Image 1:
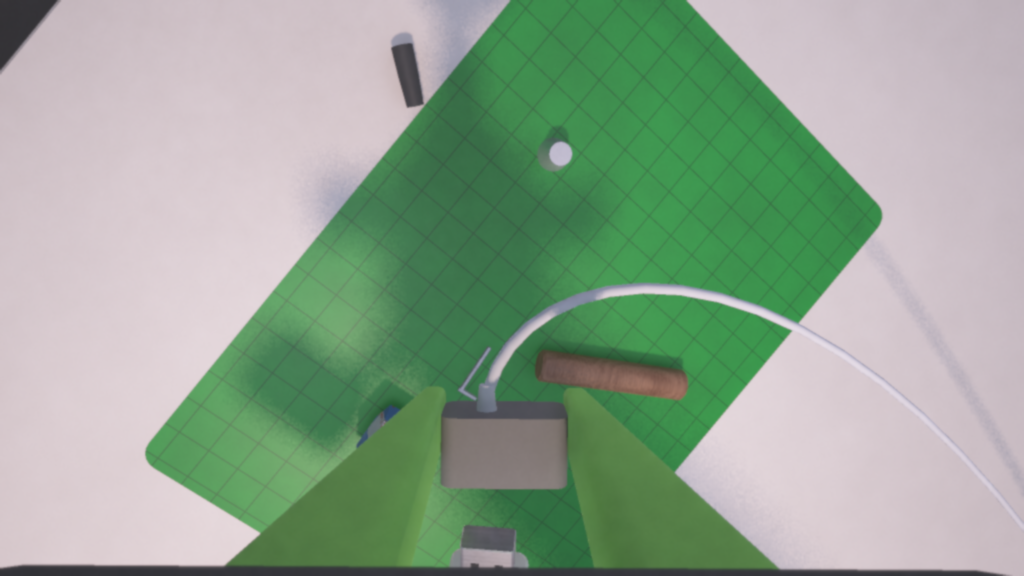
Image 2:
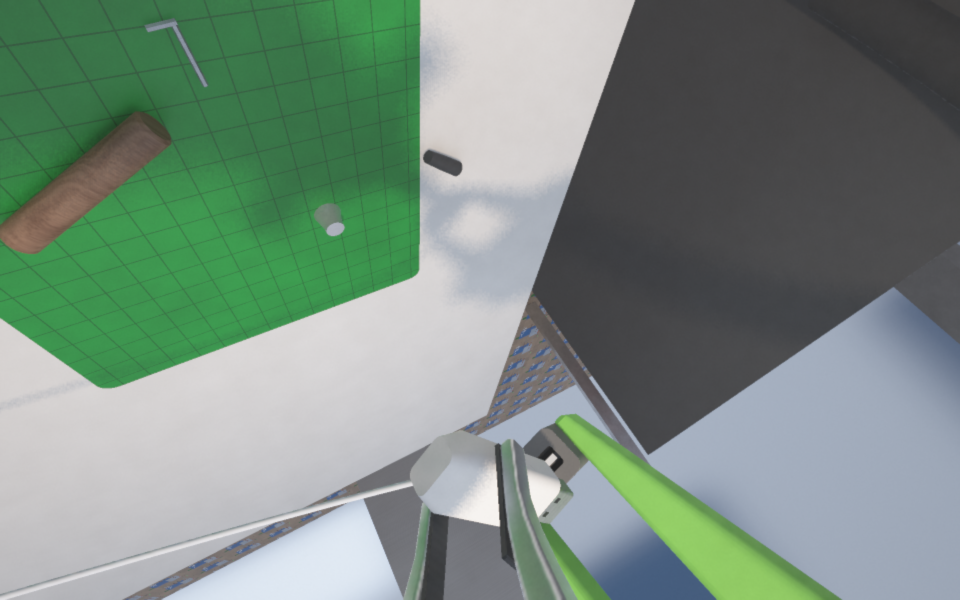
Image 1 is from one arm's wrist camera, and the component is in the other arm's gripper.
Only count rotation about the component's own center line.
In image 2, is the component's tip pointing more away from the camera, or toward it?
Away

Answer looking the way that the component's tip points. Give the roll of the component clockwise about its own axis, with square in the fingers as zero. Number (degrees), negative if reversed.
-13

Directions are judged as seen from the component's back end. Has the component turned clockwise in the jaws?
No
